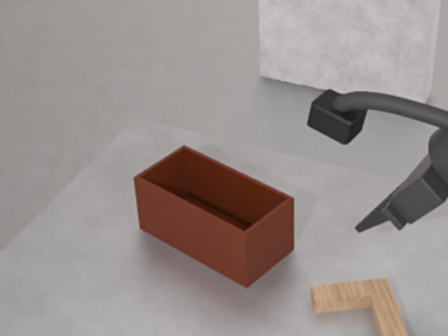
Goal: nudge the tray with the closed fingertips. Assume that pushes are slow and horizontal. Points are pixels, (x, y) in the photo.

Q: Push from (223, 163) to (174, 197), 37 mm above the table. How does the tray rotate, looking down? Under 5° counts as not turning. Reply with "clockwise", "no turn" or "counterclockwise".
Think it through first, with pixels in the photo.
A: In the photo, it goes mostly left.
The center of mass is at (214, 218). Projected to the push's height, it's at (213, 207).
The push's line passes above the center of mass.
Pushing left, above the center of mass, turns it counterclockwise.
Answer: counterclockwise
